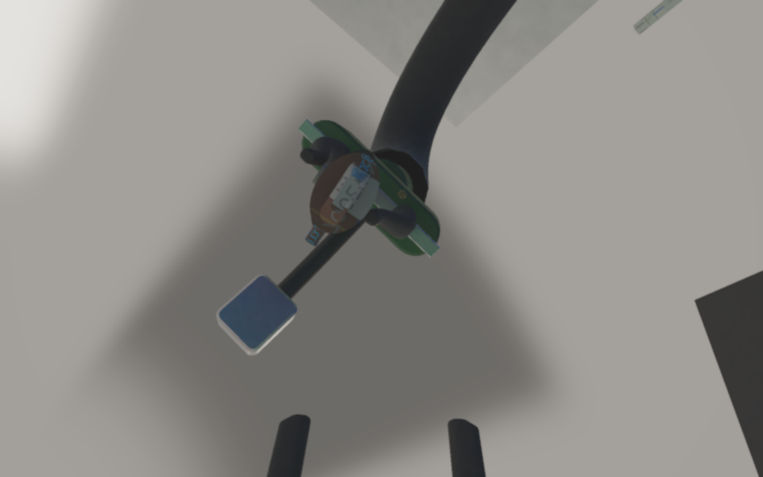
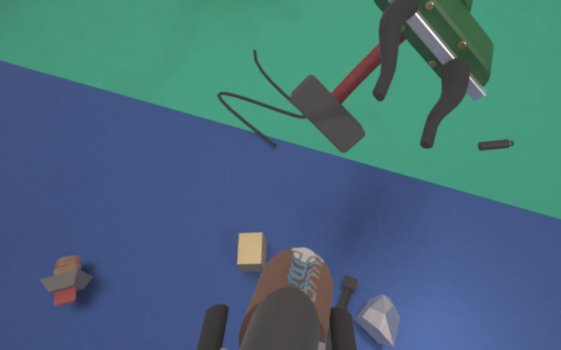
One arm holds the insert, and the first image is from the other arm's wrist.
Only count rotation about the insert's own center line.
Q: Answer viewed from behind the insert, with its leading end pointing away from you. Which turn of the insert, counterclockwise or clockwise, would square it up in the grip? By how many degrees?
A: Counterclockwise, 10°

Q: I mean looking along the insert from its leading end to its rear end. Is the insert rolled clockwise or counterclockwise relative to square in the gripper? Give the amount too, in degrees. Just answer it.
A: Counterclockwise, 10°
